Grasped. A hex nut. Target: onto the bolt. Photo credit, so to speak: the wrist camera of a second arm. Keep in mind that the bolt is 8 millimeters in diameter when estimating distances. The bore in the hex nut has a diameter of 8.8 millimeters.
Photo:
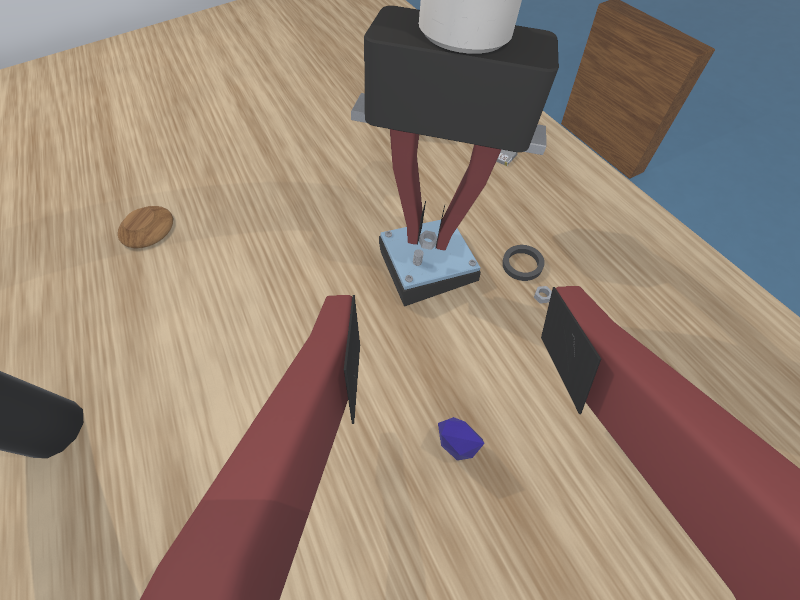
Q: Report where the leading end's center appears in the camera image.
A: [427, 242]
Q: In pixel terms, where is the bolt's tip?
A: [418, 252]
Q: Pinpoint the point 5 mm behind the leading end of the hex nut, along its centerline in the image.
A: [428, 238]
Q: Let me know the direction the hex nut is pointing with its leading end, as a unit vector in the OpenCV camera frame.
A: [-0.10, 0.50, 0.86]
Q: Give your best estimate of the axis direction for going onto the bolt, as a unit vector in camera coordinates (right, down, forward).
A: [-0.07, 0.56, 0.83]
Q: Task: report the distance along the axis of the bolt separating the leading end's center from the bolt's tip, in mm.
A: 13.9
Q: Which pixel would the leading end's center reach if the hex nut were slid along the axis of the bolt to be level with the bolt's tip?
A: [425, 254]
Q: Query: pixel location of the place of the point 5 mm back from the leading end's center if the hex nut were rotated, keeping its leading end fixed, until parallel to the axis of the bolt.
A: [428, 238]
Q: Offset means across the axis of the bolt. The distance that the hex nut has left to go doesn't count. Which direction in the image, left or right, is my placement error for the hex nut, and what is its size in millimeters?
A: Right, 5.4 mm
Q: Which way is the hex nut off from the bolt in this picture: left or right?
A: right
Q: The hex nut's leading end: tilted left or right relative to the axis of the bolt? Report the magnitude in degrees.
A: 2° left
